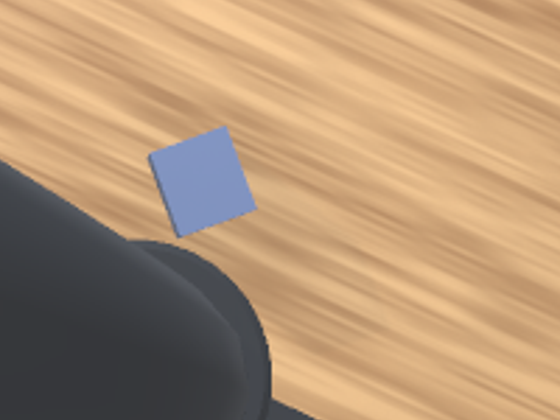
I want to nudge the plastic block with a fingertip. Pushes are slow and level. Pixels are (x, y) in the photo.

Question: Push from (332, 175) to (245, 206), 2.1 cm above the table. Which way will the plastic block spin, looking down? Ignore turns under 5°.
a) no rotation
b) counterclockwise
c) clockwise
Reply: c
